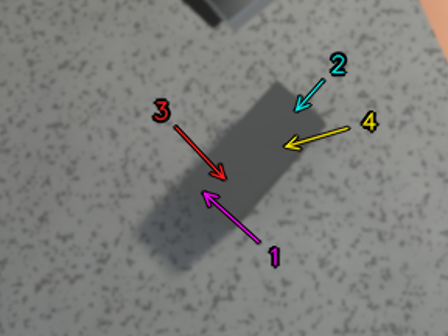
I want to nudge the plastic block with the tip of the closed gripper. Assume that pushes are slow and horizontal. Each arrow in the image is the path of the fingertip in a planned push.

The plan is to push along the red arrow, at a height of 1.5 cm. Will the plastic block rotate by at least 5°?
Yes
